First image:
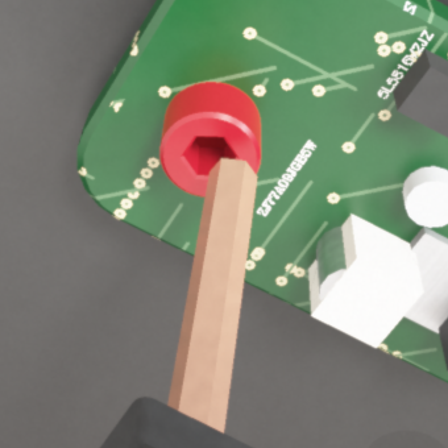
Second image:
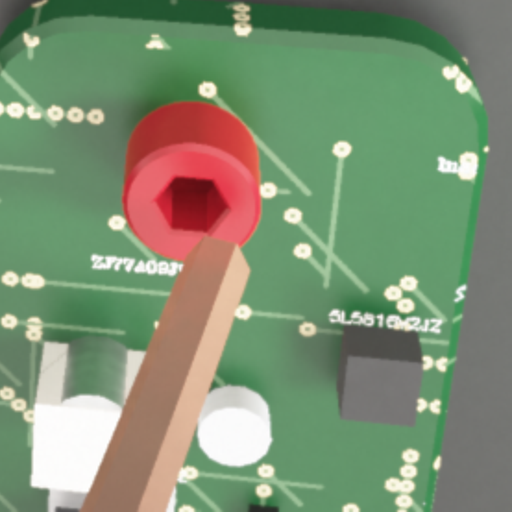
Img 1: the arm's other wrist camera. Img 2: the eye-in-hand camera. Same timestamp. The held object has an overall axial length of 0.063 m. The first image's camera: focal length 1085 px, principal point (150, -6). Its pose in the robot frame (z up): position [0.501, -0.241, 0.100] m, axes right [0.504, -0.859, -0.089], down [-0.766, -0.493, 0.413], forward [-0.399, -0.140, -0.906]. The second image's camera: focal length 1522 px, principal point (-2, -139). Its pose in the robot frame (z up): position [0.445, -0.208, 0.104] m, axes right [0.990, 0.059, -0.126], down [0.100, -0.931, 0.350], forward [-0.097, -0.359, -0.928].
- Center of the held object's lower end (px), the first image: (233, 172)
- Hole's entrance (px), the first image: (209, 158)
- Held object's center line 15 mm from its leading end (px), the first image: (213, 305)
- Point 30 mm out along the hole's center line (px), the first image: (193, 391)
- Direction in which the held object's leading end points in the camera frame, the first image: [0.17, -0.59, 0.79]
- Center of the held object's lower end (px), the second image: (219, 260)
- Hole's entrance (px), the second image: (191, 206)
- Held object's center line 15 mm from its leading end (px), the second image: (163, 405)
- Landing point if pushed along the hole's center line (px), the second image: (218, 228)
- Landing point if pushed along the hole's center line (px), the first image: (234, 149)
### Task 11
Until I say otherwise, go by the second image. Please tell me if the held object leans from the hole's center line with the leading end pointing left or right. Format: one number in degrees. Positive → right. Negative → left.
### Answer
+13
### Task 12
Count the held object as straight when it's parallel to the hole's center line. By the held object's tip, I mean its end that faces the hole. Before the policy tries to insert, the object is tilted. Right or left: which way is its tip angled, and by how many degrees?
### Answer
Right, 13 degrees
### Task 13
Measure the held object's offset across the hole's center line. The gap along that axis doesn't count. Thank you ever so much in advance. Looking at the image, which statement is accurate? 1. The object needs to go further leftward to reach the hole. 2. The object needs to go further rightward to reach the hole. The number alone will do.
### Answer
1
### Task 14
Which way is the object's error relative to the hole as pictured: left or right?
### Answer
Right
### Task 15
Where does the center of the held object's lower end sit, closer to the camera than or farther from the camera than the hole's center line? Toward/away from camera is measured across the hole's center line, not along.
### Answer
Farther
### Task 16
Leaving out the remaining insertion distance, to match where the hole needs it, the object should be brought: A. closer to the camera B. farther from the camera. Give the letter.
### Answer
A
